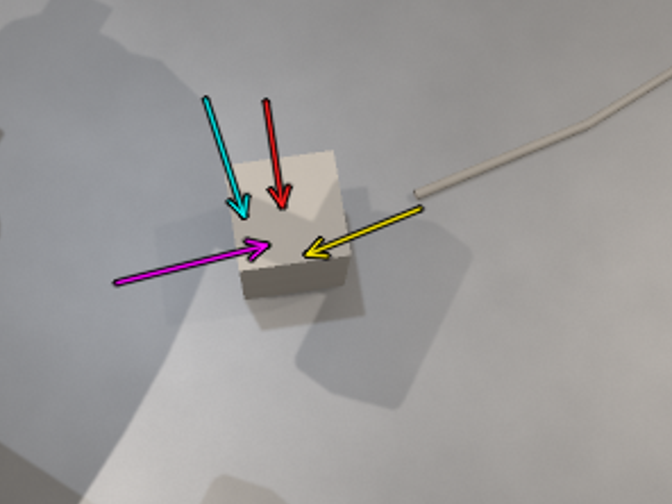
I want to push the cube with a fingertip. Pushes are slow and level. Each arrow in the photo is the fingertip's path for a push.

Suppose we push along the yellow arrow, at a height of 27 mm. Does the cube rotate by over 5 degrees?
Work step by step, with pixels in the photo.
The push goes from (420, 208) to (307, 254).
In the photo, it goes mostly left.
The center of mass is at (286, 228). Projected to the push's height, it's at (286, 217).
The push's line passes below the center of mass.
Pushing left, below the center of mass, turns it clockwise.
Answer: Yes.
